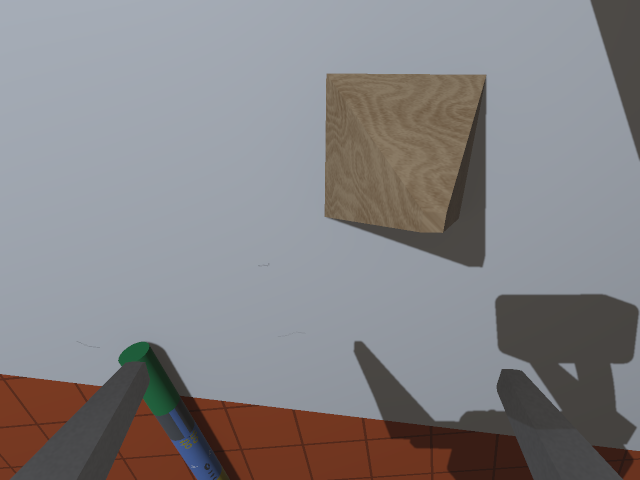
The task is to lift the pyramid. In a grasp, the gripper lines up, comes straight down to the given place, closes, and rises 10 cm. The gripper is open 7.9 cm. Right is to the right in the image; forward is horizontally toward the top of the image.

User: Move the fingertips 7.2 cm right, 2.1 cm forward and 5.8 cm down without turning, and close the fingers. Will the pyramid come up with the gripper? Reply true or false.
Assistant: false

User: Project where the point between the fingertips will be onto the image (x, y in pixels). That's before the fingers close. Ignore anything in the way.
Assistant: (548, 192)

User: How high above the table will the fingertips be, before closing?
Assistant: 4.0 cm

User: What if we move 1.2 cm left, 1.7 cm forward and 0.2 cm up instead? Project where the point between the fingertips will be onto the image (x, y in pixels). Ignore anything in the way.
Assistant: (262, 318)

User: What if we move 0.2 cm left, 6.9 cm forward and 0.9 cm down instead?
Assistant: (310, 25)

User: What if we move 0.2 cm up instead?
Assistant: (322, 379)

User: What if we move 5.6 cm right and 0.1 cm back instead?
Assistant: (570, 380)

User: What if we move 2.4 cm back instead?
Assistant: (322, 442)

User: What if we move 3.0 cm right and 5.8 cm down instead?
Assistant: (412, 245)

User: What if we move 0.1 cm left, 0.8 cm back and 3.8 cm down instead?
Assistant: (321, 300)

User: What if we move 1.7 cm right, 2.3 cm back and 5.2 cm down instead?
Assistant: (371, 309)
